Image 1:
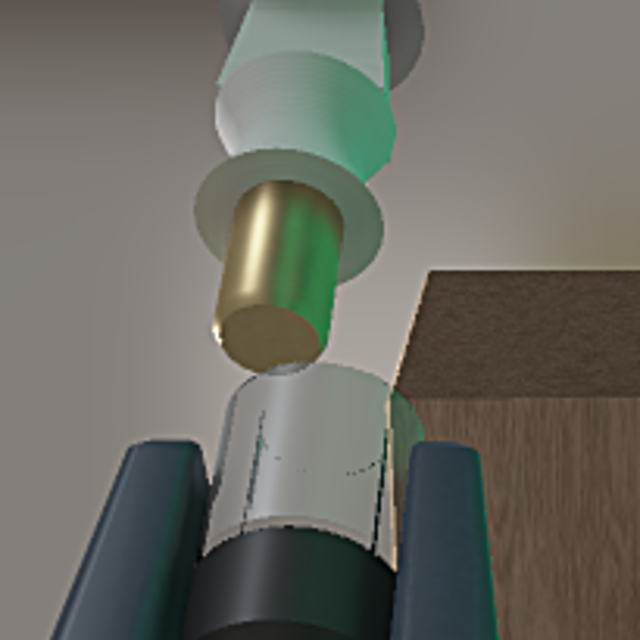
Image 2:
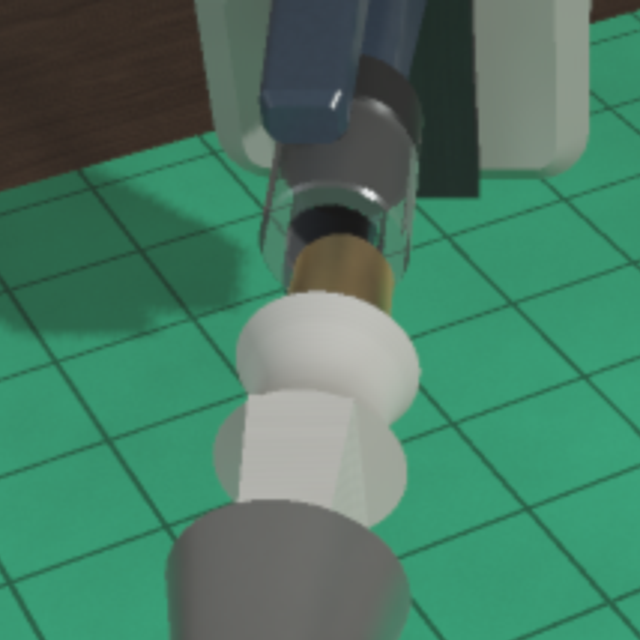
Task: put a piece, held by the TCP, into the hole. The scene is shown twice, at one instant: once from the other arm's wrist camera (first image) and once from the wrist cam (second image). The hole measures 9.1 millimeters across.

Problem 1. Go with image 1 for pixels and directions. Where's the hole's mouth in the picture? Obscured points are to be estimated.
(324, 429)
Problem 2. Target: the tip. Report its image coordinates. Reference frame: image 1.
(269, 340)
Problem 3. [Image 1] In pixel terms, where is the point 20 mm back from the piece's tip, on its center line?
(298, 169)
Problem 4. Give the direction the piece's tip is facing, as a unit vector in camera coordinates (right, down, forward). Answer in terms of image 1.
[0.00, 0.77, -0.63]
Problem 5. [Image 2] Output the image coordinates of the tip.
(345, 271)
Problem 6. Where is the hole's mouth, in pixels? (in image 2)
(334, 248)
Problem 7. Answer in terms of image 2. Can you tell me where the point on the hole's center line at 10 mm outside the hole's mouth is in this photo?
(325, 313)
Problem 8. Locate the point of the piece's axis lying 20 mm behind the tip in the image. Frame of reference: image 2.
(319, 418)
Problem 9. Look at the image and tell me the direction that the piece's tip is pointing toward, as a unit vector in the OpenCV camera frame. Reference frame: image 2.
[0.02, -0.75, 0.67]
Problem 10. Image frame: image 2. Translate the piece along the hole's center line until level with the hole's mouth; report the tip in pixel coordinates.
(355, 195)
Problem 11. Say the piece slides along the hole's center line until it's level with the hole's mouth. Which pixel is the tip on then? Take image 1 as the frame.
(249, 452)
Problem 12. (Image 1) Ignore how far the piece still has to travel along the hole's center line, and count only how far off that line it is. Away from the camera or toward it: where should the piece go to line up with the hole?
Toward it
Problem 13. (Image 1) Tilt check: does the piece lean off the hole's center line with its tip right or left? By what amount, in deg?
0°
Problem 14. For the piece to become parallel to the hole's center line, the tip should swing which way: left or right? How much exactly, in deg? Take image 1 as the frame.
0°
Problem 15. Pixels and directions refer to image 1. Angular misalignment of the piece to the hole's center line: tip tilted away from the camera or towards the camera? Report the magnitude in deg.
1° away
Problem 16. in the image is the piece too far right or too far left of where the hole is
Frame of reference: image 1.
too far left
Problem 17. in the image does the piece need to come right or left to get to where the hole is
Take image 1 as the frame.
right
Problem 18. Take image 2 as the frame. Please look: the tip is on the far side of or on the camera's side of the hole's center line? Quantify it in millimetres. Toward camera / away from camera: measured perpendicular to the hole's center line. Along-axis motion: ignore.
6 mm to the camera's side
